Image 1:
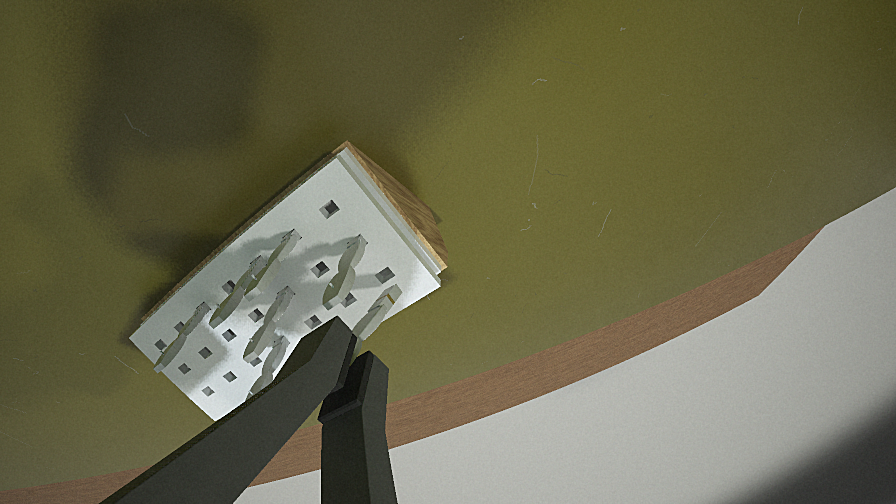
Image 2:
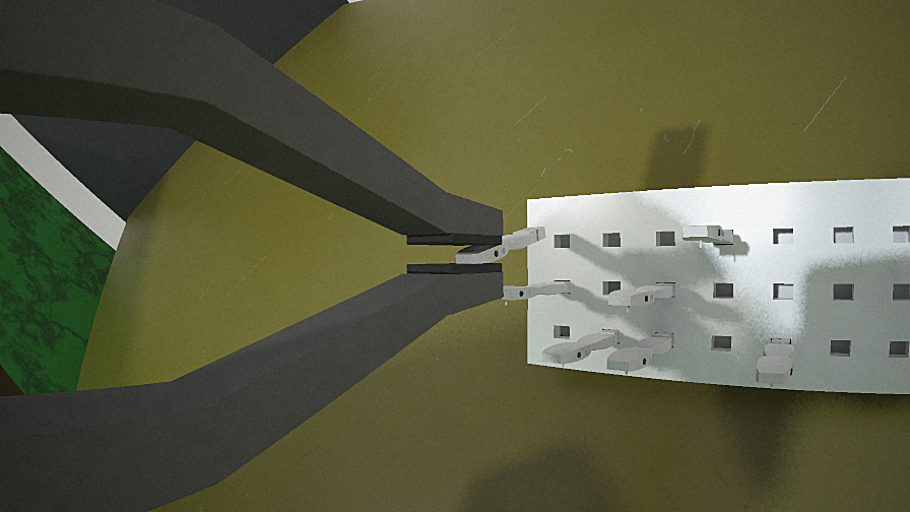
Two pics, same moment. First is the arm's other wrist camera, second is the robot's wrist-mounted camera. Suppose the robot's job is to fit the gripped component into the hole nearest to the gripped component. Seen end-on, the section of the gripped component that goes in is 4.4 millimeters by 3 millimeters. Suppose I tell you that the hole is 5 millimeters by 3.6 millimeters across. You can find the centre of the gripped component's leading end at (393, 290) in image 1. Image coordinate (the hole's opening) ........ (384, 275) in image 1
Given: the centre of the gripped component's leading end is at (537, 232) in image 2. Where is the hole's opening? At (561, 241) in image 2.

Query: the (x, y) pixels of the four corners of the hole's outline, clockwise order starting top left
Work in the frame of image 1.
(374, 275), (387, 266), (395, 275), (382, 284)
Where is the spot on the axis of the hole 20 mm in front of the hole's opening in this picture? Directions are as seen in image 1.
(375, 312)
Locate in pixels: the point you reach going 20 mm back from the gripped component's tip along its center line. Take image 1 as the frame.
(364, 329)
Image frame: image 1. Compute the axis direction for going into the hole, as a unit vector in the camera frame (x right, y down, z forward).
[0.01, -0.43, 0.90]
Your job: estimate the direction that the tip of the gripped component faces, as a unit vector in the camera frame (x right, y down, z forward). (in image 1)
[0.26, -0.40, 0.88]
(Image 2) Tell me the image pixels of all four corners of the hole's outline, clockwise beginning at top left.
(553, 234), (569, 234), (569, 247), (553, 247)
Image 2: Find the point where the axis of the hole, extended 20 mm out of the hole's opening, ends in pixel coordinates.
(522, 239)
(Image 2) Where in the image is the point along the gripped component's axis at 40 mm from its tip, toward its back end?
(469, 258)
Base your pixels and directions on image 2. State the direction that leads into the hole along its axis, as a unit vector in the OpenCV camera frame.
[0.65, 0.00, 0.76]
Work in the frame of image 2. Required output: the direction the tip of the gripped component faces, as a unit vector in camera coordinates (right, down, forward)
[0.47, -0.16, 0.87]
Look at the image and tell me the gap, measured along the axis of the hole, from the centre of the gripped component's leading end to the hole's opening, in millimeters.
8.4 mm
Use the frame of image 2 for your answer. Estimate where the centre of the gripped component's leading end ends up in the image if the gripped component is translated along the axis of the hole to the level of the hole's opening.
(553, 233)
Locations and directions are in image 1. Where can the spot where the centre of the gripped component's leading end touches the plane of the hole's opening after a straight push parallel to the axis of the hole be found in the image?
(396, 276)
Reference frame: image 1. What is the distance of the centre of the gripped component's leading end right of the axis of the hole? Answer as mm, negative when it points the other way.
+3.4
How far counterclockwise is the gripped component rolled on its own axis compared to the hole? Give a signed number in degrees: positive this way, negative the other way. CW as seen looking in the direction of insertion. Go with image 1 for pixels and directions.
0
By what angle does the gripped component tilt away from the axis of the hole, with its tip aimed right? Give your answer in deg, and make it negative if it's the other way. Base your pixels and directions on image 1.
+15
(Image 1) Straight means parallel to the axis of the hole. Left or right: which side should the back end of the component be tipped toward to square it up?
Right
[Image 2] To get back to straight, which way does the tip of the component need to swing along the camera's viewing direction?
Toward the camera
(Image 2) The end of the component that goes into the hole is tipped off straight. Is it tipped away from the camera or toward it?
away
